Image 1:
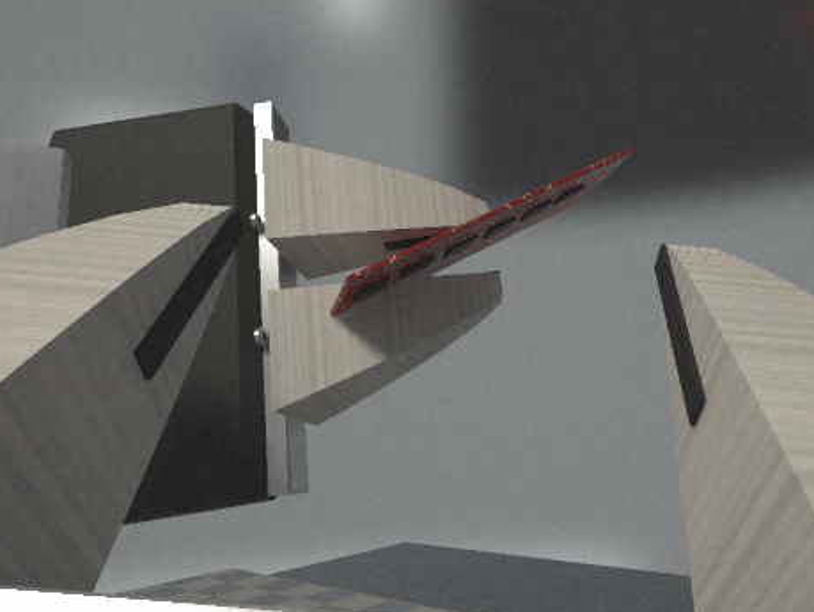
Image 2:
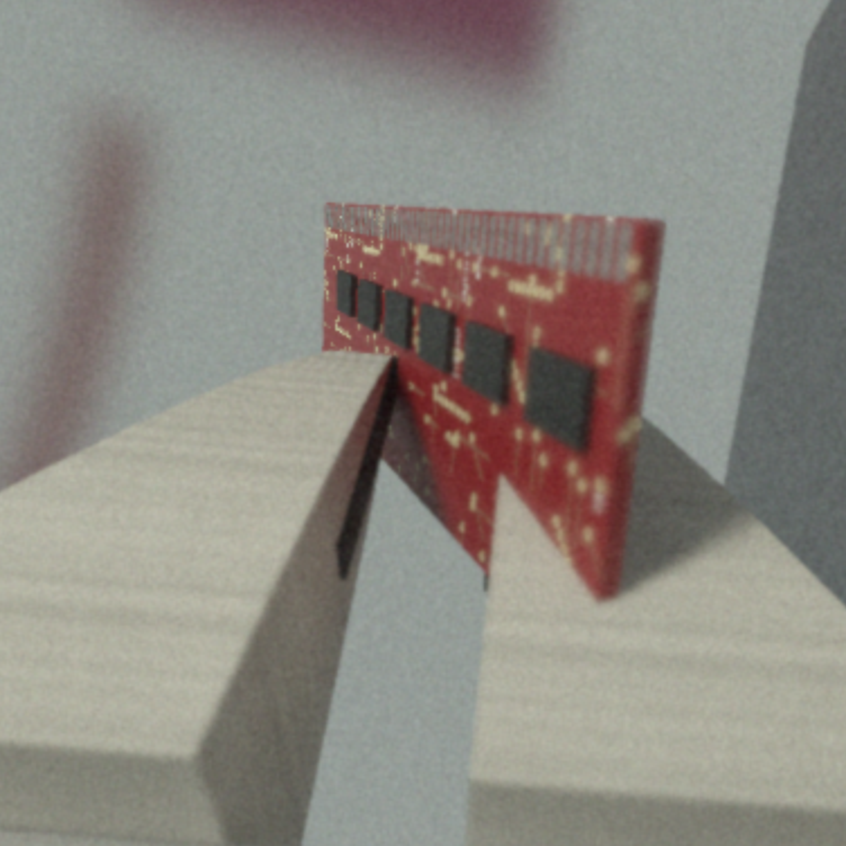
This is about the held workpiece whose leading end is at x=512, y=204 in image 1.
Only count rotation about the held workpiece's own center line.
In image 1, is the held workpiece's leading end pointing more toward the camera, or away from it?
Toward

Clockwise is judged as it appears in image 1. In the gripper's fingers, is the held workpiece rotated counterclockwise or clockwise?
Counterclockwise
